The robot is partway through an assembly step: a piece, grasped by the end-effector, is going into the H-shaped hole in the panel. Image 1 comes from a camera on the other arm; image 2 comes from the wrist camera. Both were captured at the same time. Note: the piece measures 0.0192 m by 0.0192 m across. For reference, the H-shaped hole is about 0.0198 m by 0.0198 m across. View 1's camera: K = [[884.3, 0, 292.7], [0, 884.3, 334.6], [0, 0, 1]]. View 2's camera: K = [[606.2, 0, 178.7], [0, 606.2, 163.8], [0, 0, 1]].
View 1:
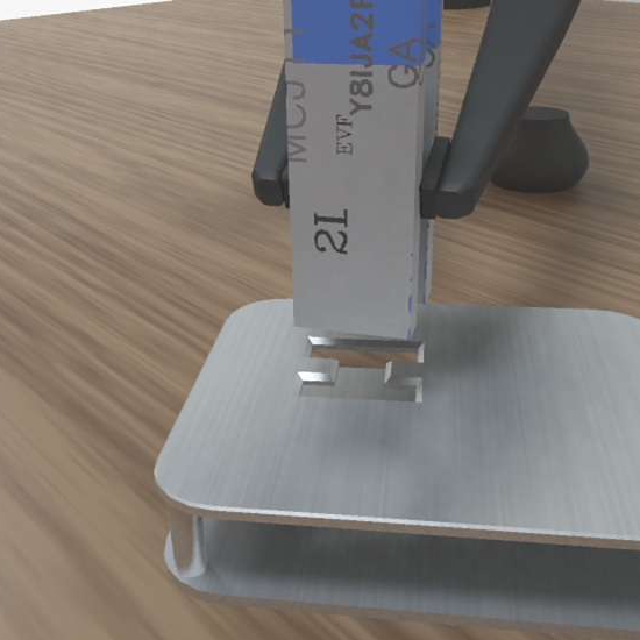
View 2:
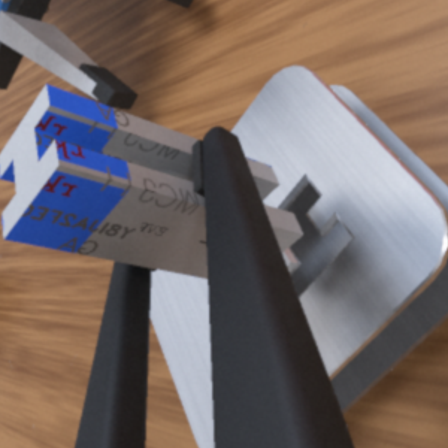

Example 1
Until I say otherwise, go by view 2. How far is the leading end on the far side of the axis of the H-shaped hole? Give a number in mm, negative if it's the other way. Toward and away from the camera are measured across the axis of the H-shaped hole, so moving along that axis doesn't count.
1.4
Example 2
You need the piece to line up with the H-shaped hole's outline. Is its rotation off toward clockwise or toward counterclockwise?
It's off toward clockwise.
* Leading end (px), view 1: (364, 308)
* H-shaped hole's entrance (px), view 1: (361, 367)
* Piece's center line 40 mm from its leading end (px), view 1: (366, 65)
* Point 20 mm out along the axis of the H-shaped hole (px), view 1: (361, 262)
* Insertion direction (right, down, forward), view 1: [0.03, 0.89, 0.45]
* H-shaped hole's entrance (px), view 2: (299, 237)
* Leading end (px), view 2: (257, 225)
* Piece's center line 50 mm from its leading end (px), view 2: (53, 168)
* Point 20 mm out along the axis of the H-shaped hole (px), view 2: (236, 220)
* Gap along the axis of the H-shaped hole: 12.2 mm
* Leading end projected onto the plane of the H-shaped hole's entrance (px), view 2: (294, 235)
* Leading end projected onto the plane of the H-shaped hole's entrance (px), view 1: (364, 371)
